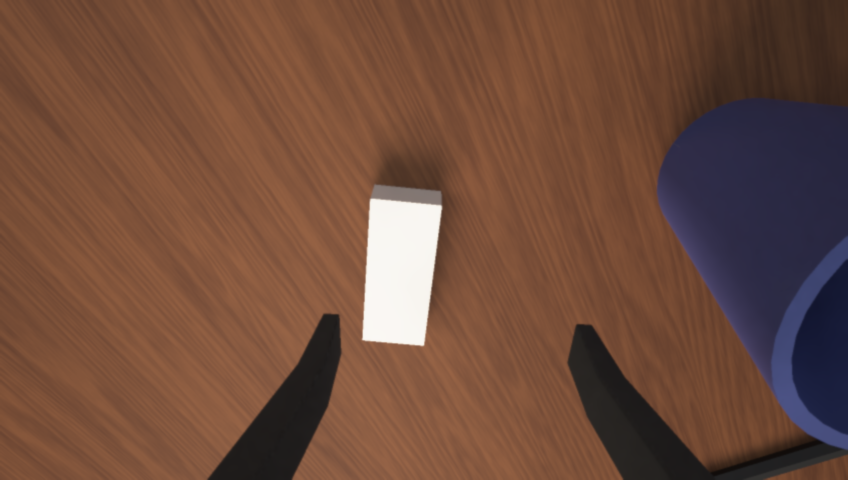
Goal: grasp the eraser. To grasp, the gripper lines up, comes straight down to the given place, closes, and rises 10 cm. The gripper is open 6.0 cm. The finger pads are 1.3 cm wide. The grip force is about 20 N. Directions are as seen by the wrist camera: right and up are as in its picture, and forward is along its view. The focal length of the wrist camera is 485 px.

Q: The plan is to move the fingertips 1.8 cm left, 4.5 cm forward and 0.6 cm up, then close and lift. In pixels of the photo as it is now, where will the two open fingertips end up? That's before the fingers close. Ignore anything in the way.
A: (310, 292) and (480, 299)

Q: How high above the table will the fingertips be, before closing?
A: 0.4 cm

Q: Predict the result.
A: It's held firmly, and lifts cleanly.

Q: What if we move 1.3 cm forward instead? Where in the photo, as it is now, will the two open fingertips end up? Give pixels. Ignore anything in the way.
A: (348, 325) and (557, 334)

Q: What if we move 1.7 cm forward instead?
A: (350, 323) and (554, 332)

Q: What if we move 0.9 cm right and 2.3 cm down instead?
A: (374, 424) and (605, 433)

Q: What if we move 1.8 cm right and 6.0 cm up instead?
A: (408, 102) and (639, 112)
